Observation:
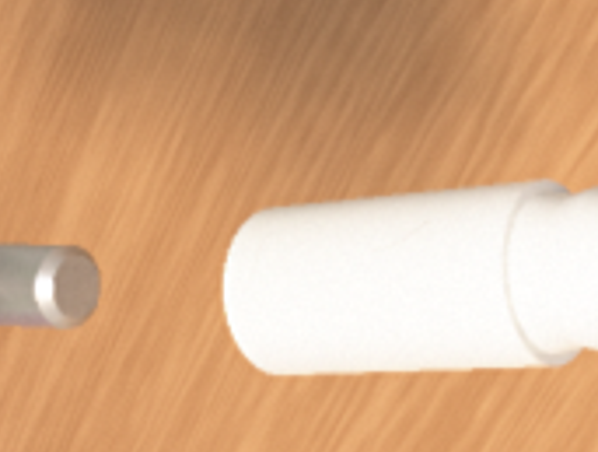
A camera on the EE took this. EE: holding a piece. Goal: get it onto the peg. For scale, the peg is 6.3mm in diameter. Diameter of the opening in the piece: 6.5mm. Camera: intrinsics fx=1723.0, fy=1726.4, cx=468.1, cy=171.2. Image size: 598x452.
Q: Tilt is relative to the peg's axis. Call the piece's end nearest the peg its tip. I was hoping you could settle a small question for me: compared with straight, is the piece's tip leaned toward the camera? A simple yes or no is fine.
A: Yes
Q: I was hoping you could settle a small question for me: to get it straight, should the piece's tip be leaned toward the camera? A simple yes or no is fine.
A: No
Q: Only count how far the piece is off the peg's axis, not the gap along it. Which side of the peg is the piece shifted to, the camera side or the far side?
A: The far side, 3.9 mm.
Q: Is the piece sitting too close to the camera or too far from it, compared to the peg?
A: Too far
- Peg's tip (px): x=76, y=287
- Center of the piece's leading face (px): x=277, y=291
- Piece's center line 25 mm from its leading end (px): x=581, y=270
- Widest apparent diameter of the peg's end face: 63 px
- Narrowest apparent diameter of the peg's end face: 48 px
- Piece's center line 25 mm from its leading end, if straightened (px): x=574, y=299
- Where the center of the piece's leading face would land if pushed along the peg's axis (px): x=115, y=286
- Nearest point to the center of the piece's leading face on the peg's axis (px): x=238, y=291
